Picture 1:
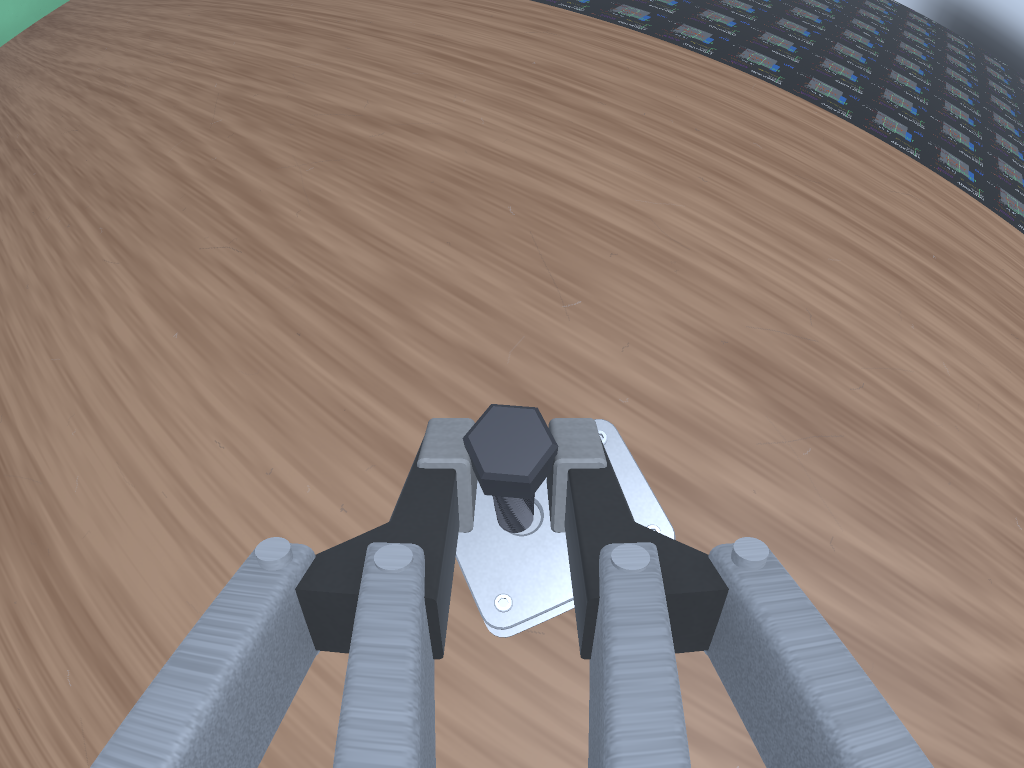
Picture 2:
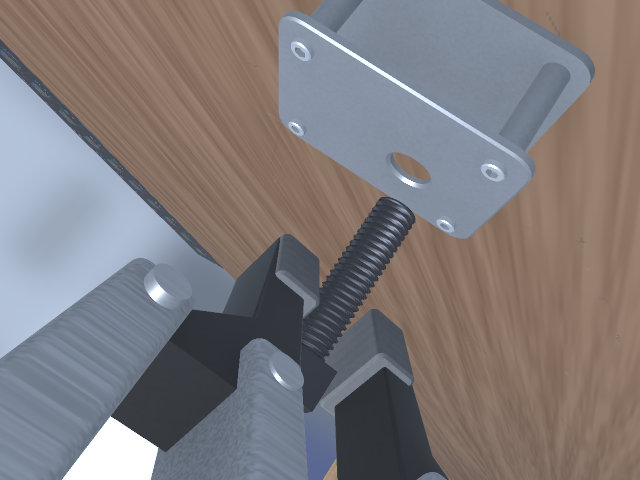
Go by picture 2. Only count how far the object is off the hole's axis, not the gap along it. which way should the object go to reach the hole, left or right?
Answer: left

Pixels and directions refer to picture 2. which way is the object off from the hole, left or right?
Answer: right

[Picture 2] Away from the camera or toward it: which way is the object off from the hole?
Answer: toward

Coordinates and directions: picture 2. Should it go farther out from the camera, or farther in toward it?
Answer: Farther out from the camera, 2.2 mm.
